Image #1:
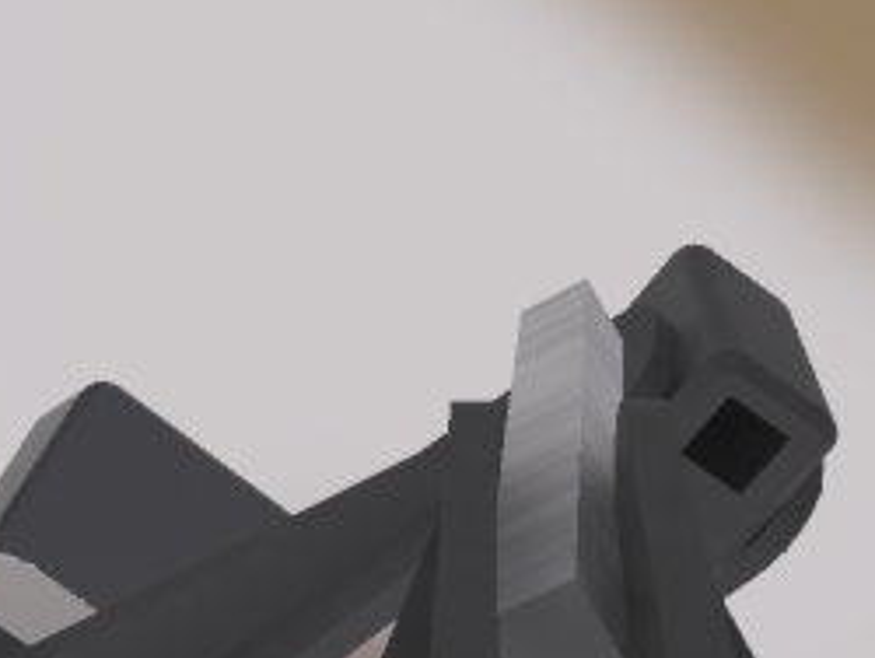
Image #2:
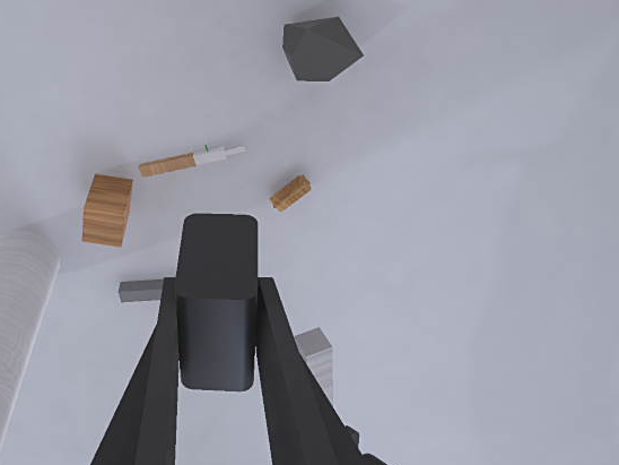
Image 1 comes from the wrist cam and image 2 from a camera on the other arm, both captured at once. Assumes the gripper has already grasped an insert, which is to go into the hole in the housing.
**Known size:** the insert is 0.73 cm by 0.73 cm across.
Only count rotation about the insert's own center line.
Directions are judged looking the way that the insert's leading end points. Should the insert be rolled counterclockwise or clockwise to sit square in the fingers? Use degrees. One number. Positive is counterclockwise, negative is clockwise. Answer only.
-29
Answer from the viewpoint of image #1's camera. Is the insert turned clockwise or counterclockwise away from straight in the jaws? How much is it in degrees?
counterclockwise, 29°
